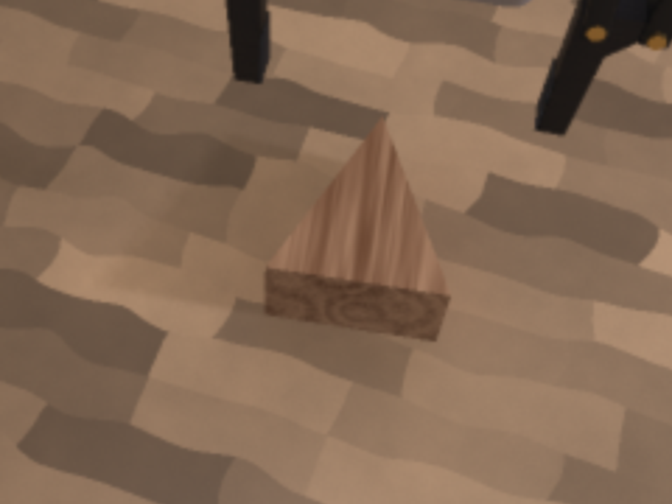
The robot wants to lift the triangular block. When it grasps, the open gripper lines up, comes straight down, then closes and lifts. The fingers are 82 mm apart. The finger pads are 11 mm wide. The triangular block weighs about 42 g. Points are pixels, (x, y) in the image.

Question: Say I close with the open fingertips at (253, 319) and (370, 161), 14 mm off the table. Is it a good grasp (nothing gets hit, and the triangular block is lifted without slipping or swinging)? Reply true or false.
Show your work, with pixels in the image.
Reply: Way in: a finger hits the triangular block at (373, 129).
Answer: false
